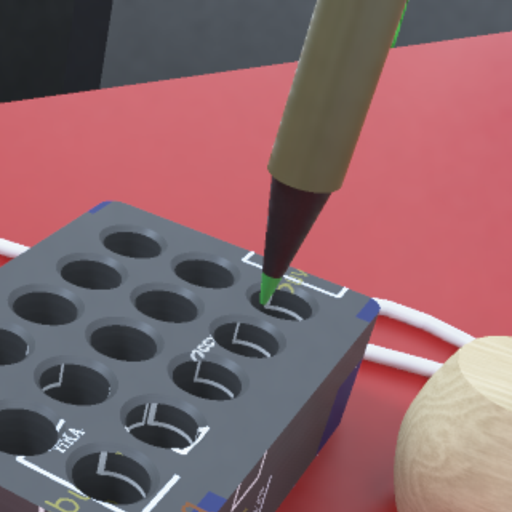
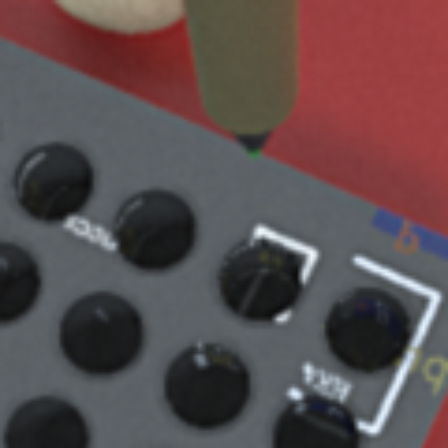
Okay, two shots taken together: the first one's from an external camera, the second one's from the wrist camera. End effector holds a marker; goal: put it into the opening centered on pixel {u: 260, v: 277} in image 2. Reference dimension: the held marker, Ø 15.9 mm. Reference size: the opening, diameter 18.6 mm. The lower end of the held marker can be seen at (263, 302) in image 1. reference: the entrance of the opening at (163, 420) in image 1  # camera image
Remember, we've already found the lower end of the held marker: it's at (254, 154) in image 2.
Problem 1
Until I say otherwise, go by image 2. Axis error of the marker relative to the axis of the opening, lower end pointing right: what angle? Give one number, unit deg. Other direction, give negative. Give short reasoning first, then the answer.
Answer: Lower end at (254, 154)
50 mm back along its center line: (244, 41)
If it were straight, that would be at (244, 53)
The difference has a component of 0.9 px right
At about 6.75 px/mm, that's 0.9 / 6.75 = 0.1 mm
Its tail end leans asin(0.1 / 50) = 0° that way
Answer: 0
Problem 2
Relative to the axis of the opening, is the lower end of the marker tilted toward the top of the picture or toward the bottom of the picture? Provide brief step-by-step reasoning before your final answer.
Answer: Lower end at (254, 154)
50 mm back along its center line: (244, 41)
If it were straight, that would be at (244, 53)
The difference has a component of 12.1 px toward the top of the picture
At about 6.24 px/mm, that's 12.1 / 6.24 = 1.9 mm
Its tail end leans asin(1.9 / 50) = 2° that way, so its lower end points toward the bottom of the picture
Answer: down
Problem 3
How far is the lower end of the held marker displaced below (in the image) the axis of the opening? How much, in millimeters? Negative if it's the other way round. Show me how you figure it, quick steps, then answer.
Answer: Lower end at (254, 154), opening at (260, 277)
Gap along the axis ≈ 37.2 mm
Pushed straight in, it lands at (259, 205)
Its miss has a component of 71.8 px toward the top of the picture
Scale that way ≈ 4.52 px/mm
Offset = 71.8 / 4.52 = 15.9 mm
Answer: -15.9
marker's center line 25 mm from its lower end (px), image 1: (295, 204)
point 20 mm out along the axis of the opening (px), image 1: (179, 353)
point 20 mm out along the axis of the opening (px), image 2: (257, 257)
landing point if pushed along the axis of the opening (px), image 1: (227, 431)
